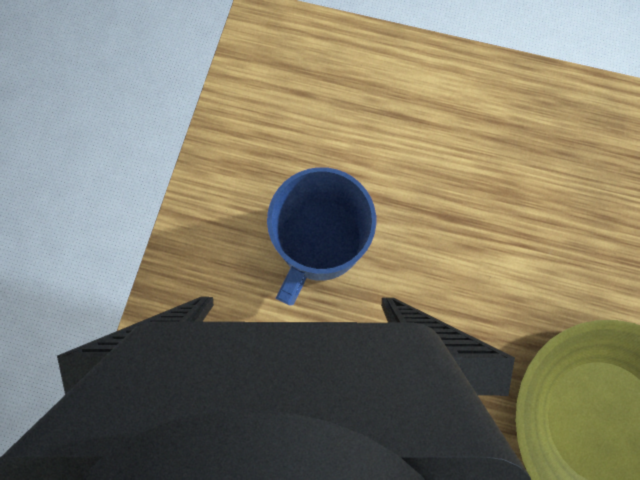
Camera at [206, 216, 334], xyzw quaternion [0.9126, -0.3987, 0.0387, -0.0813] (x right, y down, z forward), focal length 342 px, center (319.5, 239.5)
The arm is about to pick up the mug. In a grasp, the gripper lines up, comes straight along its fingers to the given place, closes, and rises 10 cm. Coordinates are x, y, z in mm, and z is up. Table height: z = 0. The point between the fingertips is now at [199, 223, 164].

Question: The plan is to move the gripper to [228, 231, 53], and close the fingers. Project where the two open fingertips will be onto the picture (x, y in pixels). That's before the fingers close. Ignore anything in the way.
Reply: [272, 268] and [372, 268]

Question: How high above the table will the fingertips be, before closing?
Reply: 53 mm

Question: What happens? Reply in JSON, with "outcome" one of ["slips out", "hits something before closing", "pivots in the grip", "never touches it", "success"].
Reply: {"outcome": "success"}

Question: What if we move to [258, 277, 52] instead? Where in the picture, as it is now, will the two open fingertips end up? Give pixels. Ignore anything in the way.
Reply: [258, 205] and [355, 206]

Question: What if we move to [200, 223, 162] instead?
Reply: [215, 300] and [381, 300]

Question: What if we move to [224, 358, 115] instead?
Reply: [124, 138] and [244, 139]

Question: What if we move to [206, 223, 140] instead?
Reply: [235, 291] and [382, 291]
